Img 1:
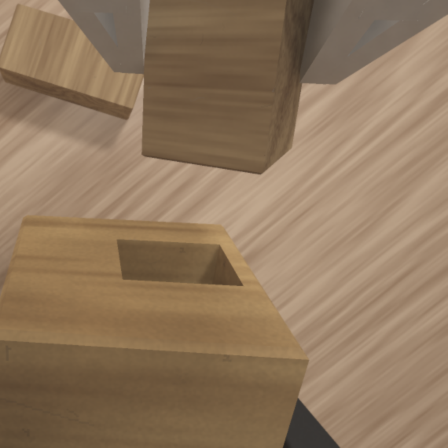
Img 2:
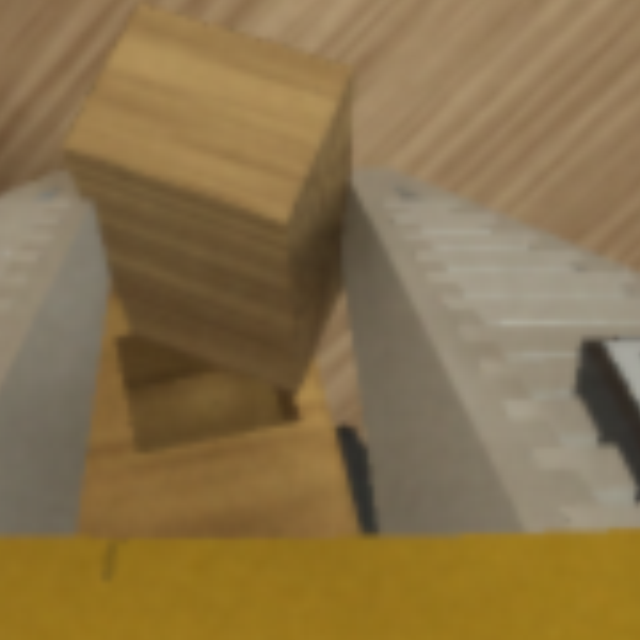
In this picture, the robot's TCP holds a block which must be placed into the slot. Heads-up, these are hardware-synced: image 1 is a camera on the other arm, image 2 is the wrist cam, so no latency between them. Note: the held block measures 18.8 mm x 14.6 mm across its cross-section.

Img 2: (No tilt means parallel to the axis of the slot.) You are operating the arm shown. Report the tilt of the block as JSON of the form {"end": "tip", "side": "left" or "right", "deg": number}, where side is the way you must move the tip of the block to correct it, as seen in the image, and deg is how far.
{"end": "tip", "side": "left", "deg": 4}
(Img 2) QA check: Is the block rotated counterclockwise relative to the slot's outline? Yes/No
No
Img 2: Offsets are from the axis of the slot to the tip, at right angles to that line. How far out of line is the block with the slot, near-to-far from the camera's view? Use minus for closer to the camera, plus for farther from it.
+1 mm
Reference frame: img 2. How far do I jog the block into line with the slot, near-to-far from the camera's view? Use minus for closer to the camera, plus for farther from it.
-1 mm
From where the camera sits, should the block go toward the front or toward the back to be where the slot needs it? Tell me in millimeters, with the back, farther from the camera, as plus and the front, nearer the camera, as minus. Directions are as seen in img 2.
-1 mm
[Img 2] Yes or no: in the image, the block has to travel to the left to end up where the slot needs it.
Yes
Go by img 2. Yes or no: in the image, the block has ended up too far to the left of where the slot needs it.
No
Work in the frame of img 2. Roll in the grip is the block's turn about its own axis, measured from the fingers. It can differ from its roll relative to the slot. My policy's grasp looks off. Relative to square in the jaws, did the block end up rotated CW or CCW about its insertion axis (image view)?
CW
